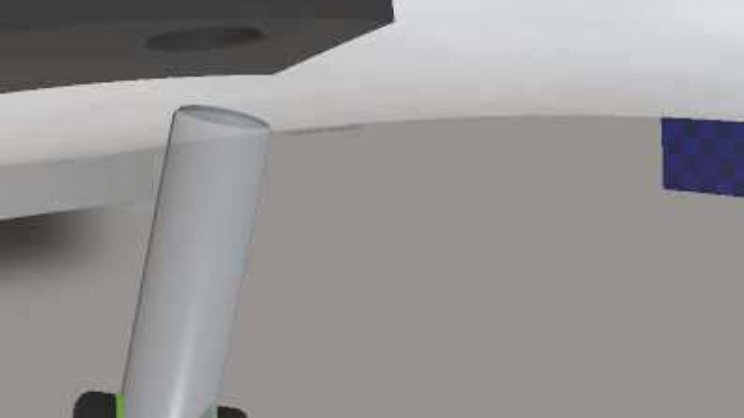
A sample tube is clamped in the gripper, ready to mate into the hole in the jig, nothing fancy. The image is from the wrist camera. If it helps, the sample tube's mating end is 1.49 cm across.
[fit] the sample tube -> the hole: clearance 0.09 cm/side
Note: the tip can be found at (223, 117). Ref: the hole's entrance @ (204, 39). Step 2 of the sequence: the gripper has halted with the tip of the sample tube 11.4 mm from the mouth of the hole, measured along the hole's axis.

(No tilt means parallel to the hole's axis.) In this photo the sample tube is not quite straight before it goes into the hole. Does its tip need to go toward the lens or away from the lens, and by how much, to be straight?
Toward the lens, 6°
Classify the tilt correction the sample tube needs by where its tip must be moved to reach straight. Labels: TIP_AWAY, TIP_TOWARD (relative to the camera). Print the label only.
TIP_TOWARD
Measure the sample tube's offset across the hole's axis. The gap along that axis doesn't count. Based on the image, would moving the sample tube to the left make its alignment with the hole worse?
No
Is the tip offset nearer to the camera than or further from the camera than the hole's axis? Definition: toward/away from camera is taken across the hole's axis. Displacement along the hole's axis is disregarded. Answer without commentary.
further
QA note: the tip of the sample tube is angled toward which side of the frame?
Right
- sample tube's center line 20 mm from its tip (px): (198, 247)
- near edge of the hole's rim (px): (202, 28)
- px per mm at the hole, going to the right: 7.1
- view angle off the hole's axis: 79°
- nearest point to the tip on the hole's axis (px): (211, 116)
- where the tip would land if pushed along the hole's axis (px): (216, 43)
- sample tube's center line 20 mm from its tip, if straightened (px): (234, 249)
